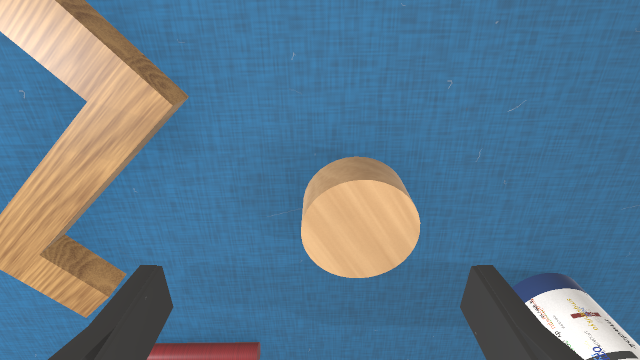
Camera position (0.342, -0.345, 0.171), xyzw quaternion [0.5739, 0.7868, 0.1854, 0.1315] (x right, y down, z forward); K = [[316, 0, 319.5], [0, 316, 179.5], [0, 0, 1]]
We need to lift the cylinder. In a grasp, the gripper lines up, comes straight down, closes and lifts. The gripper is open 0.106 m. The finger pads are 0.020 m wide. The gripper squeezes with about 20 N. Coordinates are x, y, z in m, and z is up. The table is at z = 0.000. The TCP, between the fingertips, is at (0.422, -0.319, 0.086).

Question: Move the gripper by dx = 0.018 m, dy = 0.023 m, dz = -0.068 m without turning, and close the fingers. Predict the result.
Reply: It's held firmly, and lifts cleanly.

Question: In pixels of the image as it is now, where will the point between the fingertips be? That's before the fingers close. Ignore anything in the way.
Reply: (345, 230)

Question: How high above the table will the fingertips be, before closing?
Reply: 0.018 m
